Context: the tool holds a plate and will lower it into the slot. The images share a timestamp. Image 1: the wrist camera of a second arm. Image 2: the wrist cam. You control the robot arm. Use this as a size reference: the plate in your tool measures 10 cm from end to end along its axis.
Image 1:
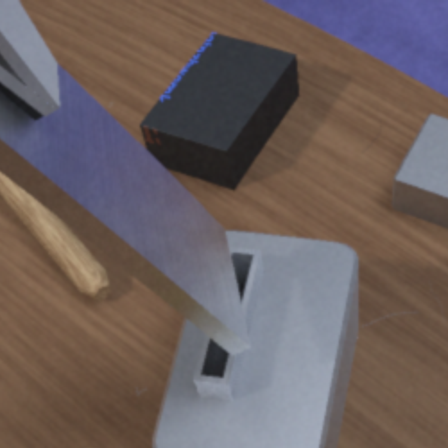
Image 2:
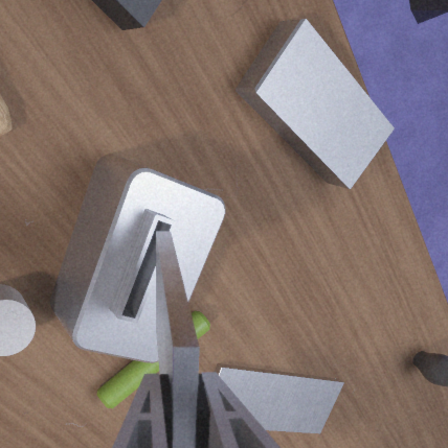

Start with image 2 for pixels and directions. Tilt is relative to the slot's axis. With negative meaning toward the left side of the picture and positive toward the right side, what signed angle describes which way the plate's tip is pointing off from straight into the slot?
+21°
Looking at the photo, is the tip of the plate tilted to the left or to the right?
To the right.
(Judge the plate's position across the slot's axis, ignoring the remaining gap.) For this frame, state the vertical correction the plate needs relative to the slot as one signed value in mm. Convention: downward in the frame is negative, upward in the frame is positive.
+1 mm
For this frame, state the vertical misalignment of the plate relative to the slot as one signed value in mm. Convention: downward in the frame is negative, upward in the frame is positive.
-1 mm
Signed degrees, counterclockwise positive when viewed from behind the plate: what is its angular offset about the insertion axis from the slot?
+23
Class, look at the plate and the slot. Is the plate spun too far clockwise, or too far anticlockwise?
anticlockwise
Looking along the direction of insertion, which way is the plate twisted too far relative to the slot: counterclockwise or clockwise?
counterclockwise
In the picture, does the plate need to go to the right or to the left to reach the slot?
It needs to go to the left.
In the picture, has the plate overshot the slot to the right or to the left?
It has overshot to the right.
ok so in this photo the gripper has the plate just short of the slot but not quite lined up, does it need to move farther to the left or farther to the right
farther to the left
